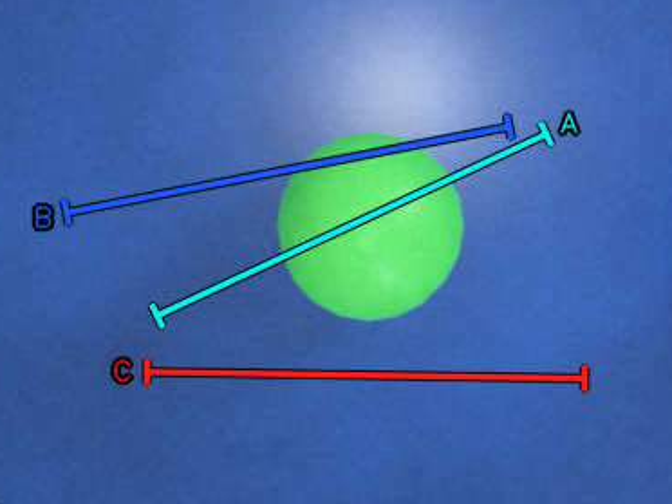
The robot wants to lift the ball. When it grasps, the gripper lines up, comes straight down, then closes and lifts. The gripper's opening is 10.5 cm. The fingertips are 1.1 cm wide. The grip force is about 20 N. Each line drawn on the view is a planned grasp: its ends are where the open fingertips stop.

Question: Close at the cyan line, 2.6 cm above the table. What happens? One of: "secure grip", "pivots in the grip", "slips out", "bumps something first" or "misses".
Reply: secure grip
